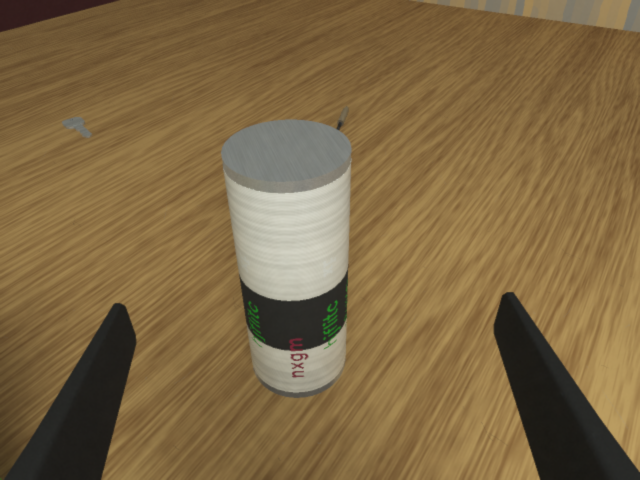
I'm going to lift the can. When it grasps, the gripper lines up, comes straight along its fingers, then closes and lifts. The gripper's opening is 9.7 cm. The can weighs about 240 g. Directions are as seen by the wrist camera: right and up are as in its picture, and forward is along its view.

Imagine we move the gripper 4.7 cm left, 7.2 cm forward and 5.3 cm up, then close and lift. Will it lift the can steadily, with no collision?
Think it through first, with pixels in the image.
Open fingertips: (81, 162) and (321, 156)
Their height above the table: 13.1 cm
Way in: a finger hits the can at (323, 174).
Answer: No

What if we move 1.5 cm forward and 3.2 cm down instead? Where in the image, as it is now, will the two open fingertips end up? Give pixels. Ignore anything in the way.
(150, 421) and (479, 411)

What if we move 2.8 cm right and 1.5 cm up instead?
(238, 265) and (604, 254)

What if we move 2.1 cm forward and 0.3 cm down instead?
(156, 319) and (473, 310)

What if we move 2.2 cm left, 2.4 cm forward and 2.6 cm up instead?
(88, 224) and (399, 216)

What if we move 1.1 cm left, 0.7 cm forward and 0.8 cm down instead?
(101, 345) and (449, 334)

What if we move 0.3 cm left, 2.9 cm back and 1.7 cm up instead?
(66, 261) and (531, 248)

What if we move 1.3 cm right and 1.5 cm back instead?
(164, 331) and (576, 319)
